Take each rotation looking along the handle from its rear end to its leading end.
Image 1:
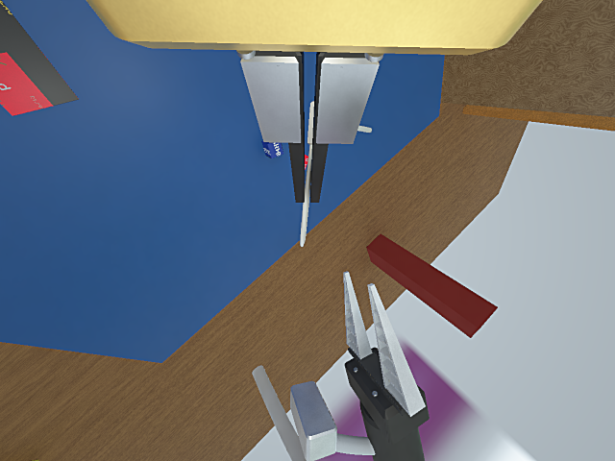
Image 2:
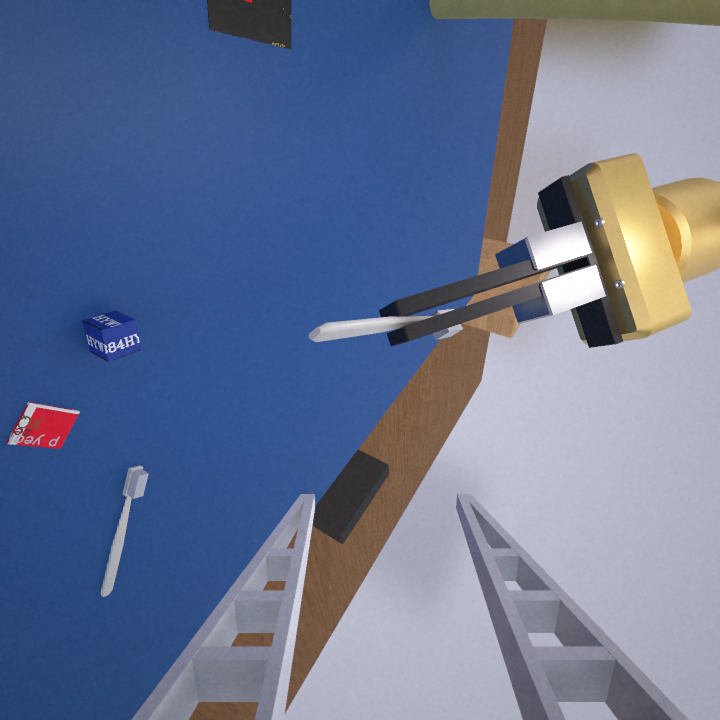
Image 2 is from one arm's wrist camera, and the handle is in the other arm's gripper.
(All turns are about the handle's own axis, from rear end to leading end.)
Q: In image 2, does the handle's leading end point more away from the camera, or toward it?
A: Toward

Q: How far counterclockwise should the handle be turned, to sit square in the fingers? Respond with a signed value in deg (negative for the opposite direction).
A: 13

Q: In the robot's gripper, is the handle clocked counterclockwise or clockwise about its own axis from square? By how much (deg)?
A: 13° clockwise
